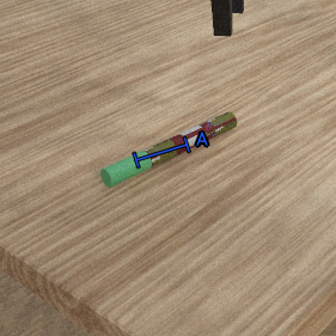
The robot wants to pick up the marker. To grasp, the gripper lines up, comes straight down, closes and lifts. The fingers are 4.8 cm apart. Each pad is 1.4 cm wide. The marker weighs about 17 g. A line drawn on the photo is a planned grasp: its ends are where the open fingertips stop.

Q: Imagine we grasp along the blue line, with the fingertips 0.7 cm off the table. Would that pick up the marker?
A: No
